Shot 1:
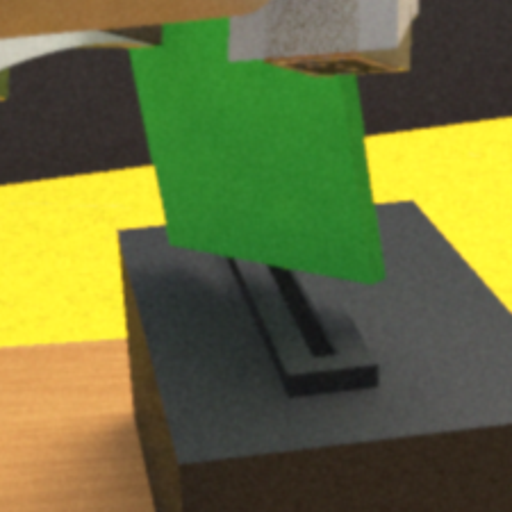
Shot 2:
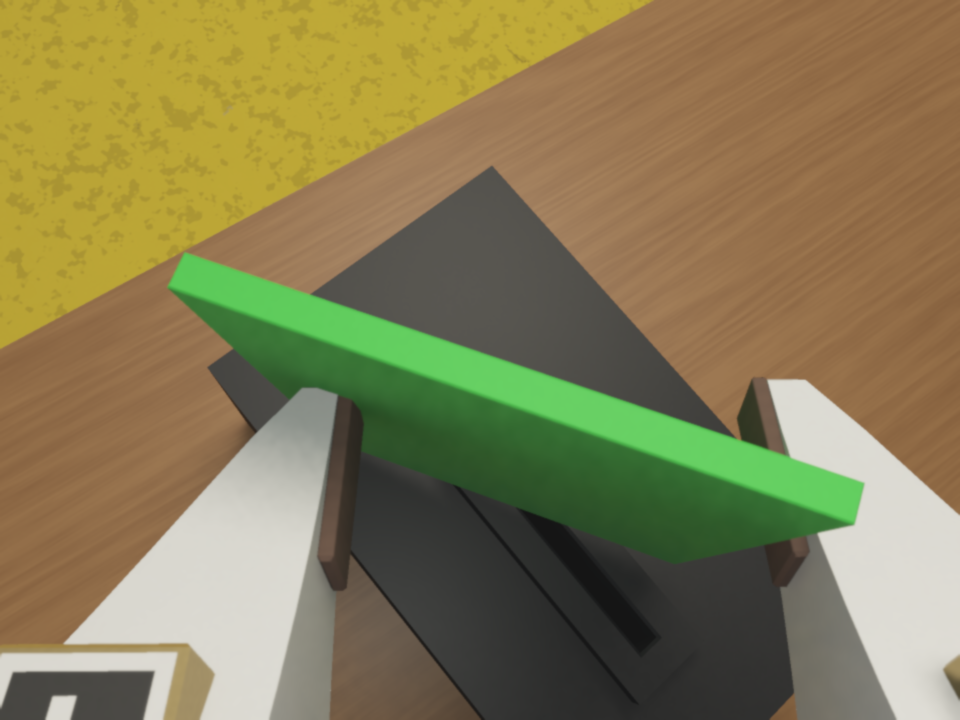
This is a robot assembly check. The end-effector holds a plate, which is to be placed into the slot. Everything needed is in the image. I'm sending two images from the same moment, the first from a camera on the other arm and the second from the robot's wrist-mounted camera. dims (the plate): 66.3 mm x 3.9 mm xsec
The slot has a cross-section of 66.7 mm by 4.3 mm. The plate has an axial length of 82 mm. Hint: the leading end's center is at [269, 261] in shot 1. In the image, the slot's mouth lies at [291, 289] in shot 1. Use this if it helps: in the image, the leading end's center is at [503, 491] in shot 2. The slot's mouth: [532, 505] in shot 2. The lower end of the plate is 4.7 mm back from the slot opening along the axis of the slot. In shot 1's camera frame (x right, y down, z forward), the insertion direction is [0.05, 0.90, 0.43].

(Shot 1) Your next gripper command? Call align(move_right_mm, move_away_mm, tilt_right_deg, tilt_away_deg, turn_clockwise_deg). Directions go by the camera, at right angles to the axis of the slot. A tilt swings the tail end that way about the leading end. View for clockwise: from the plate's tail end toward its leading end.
align(4.3, -4.7, 8, -4, 30)
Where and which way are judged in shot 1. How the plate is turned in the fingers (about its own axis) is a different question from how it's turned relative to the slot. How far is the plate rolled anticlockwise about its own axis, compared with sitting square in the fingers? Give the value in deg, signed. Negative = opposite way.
-20.4
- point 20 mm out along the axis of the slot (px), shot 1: [287, 197]
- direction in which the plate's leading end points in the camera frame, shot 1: [0.18, 0.92, 0.36]
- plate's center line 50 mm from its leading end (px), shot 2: [502, 443]
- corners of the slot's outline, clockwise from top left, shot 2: [412, 379], [429, 366], [657, 637], [641, 653]
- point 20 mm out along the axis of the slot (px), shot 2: [552, 491]
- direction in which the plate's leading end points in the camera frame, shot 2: [0.03, 0.27, 0.96]
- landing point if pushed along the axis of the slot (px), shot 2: [500, 494]
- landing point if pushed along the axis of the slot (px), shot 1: [270, 282]
